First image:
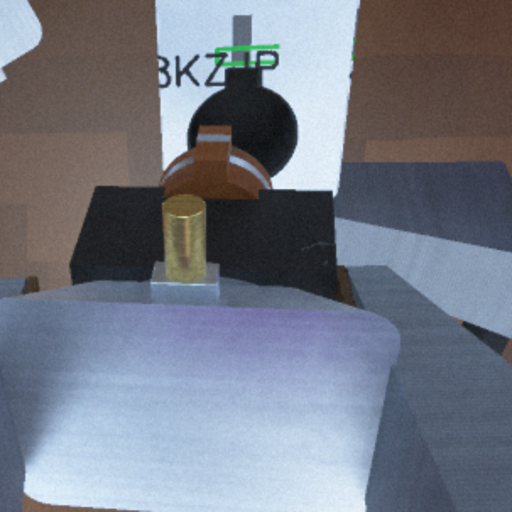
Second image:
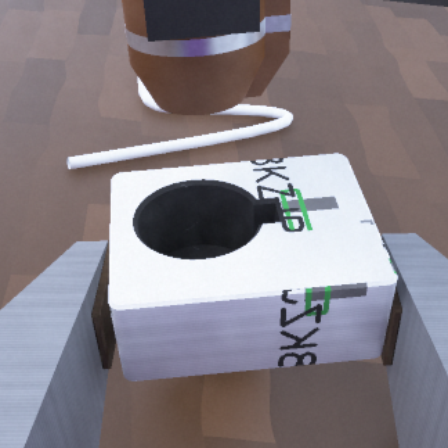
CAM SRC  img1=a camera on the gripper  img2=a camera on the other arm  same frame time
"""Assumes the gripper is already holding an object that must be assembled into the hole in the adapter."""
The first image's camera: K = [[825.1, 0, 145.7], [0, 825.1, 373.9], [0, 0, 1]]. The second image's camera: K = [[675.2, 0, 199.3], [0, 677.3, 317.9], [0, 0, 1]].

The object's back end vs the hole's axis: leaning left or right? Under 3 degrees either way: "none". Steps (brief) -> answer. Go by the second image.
Tip at (200, 97)
10 mm back along its center line: (195, 24)
If it were straight, that would be at (196, 27)
The difference has a component of 0.8 px left
At about 7.39 px/mm, that's 0.8 / 7.39 = 0.1 mm
Its back end leans asin(0.1 / 10) = 1° that way, so its tip points right
Final answer: none

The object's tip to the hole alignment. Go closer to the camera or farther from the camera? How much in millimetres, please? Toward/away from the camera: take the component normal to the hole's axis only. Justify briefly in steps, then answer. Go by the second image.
The second image: tip at (200, 97), hole at (197, 216)
The first image: tip at (218, 178), hole at (242, 138)
Let g be the gap along the axis, d the offset away from the second image's camera, and s the offset to the right in the second image
s ≈ 1.4 mm
In the second image it looks 17.0 mm out along the axis: 0.8 g + 0.6 d = 17.0
In the first image it looks -5.0 mm across the axis (right is positive): -0.98 d + 0.2 s = -5.0
Solving: g = 17.2 mm, d = 5.4 mm
Final answer: Closer, 5.4 mm

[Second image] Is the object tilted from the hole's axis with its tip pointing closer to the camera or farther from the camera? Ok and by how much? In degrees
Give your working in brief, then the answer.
If it were straight, the object would be seen about 63° from end-on
It's seen about 69° from end-on
Its back end leans 69 - 63 = 6° farther from the camera, so its tip points closer to the camera
Final answer: Closer, 6 degrees
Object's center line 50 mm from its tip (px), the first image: (190, 383)
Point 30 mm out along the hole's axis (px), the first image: (255, 227)
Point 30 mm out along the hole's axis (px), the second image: (185, 24)
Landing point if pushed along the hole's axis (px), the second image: (205, 196)
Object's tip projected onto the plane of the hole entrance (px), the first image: (213, 131)

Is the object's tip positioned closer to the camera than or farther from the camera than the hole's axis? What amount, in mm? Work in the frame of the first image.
Closer, 2.3 mm

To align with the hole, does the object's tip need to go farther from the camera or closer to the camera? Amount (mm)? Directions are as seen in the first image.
Farther, 2.3 mm

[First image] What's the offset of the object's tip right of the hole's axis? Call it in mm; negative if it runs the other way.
-5.1

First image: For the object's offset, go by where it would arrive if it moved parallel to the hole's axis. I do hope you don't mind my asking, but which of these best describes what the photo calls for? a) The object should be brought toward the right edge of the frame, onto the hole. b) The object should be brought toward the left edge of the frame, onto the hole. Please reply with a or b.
a
